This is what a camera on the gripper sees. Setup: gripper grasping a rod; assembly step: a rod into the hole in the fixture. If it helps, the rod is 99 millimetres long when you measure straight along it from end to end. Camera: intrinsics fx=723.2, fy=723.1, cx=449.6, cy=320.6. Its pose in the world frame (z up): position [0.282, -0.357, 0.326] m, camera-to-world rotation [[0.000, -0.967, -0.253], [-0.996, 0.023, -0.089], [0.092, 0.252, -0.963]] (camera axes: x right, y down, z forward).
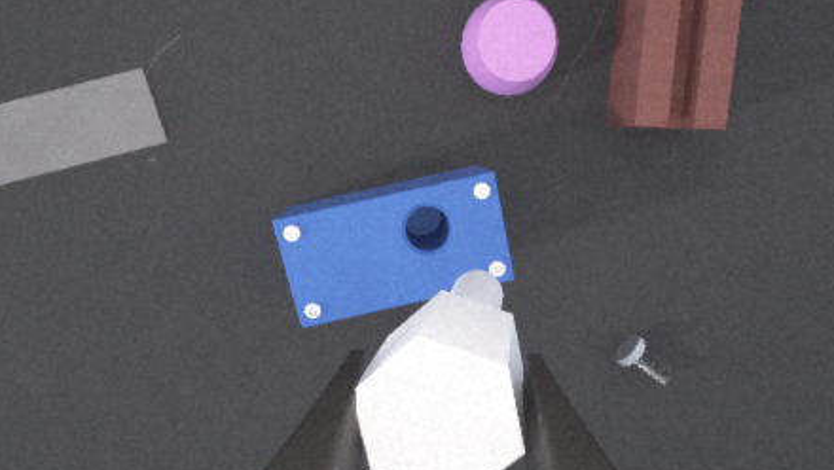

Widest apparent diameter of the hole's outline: 45 px
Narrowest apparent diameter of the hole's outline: 45 px
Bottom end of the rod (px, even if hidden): [477, 293]
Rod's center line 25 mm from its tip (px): [471, 314]

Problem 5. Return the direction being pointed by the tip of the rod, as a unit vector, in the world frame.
[0.01, -0.20, -0.98]
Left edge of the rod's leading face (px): [458, 293]
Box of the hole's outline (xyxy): [405, 206, 450, 251]
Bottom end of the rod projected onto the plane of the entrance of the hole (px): [463, 270]

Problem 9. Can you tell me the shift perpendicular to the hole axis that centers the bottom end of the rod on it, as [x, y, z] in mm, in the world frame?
[14.5, 12.4, 0.0]

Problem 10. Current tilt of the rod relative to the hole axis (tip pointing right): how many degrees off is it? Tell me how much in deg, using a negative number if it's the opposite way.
11
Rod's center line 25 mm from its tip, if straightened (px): [489, 314]

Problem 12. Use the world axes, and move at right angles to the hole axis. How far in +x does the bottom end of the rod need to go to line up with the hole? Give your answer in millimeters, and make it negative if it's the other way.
14.5

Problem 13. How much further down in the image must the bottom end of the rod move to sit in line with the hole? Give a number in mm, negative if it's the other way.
-14.5

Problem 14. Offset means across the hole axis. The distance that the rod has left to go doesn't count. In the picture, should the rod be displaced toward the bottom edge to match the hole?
No
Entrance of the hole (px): [428, 229]

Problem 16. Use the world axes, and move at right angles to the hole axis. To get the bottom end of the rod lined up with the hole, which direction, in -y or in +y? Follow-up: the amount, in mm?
12.4 mm +y

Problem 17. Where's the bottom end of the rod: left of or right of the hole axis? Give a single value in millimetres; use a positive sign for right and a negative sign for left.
12.4

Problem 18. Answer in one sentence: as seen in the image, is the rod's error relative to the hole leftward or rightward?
Its error is rightward.
